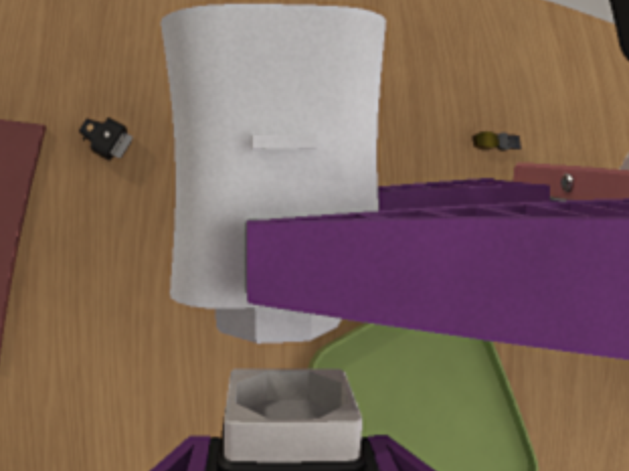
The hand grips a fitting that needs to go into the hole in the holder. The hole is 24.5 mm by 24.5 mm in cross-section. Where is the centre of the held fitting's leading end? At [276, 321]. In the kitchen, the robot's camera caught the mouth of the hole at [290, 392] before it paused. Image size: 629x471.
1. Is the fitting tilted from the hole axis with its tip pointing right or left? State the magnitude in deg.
right, 1.3°

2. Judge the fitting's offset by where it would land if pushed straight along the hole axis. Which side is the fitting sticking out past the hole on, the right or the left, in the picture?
left

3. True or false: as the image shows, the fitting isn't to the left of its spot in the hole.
False

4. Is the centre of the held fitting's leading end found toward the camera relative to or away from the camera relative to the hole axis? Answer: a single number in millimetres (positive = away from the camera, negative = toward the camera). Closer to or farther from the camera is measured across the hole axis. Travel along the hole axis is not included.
-4

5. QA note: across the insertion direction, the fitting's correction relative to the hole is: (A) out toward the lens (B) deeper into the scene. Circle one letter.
B
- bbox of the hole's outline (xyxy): [234, 370, 347, 419]
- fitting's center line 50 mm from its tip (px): [272, 68]
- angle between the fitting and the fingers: 91.4°

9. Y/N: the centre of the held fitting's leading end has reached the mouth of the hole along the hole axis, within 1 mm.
no
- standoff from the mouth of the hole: 18 mm
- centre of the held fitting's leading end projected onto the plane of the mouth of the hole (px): [274, 400]
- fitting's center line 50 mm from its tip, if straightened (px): [278, 69]
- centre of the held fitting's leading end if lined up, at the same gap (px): [293, 316]
